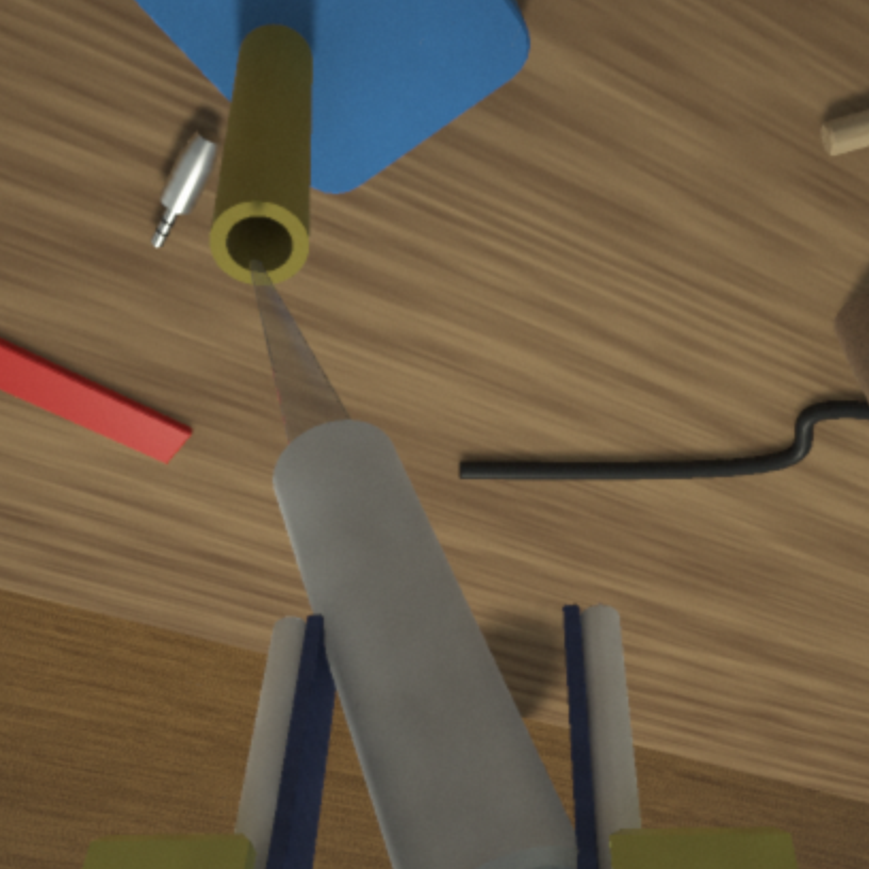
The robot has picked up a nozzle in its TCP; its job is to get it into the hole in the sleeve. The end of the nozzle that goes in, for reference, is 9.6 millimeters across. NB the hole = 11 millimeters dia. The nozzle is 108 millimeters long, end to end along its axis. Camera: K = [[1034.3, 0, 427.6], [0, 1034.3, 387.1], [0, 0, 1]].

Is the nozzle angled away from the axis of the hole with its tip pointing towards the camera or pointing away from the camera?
away
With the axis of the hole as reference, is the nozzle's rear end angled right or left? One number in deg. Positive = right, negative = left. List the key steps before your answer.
Tip at x=255, y=264
50 mm back along its center line: x=332, y=463
If it were straight, that would be at x=234, y=492
The difference has a component of 95.0 px right
At about 8.24 px/mm, that's 95.0 / 8.24 = 11.5 mm
Its rear end leans asin(11.5 / 50) = 13° that way, so its tip points left
Final answer: 13
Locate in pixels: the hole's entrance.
x=259, y=244
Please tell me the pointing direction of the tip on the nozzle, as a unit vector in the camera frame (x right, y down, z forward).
[-0.32, -0.58, 0.75]
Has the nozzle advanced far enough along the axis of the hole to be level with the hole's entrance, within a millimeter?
no
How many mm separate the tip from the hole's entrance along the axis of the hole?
7.7 mm
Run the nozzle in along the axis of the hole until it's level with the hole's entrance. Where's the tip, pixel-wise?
x=257, y=238
